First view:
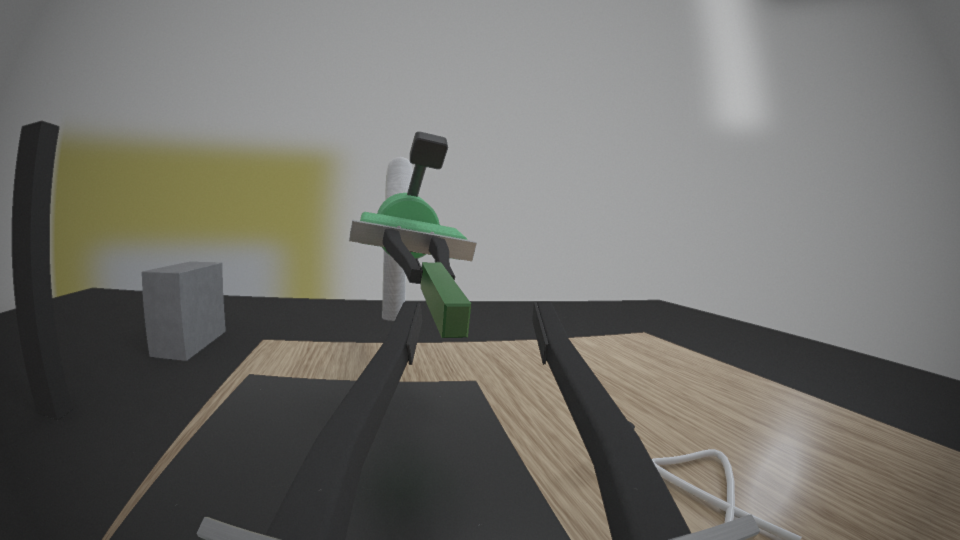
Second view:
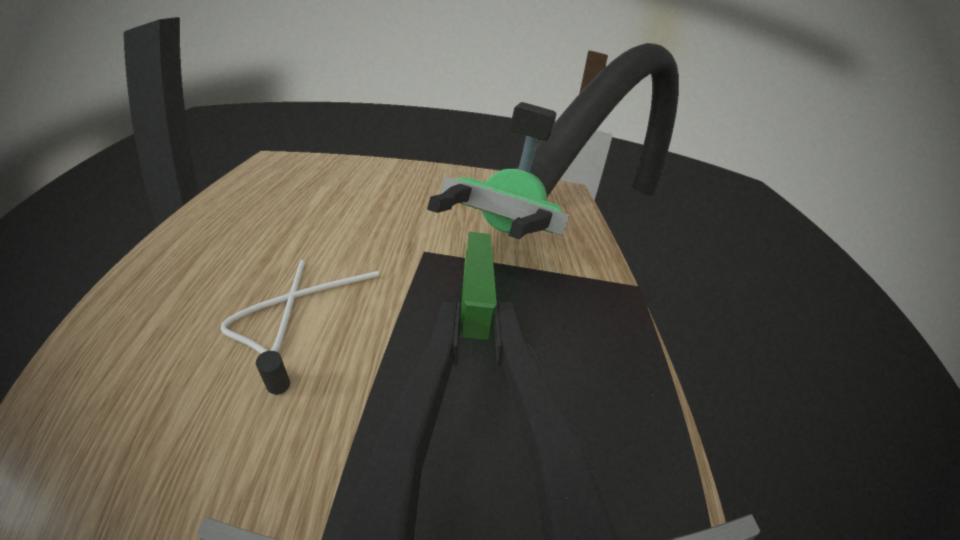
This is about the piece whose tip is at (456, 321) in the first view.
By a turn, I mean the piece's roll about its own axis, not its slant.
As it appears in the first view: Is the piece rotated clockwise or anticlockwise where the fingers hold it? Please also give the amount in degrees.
7° anticlockwise
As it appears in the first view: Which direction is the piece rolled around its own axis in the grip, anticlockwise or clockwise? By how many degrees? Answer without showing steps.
7° anticlockwise
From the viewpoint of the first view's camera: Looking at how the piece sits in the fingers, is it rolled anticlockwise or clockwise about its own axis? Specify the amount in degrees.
7° anticlockwise
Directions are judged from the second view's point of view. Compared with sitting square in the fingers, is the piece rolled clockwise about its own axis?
yes
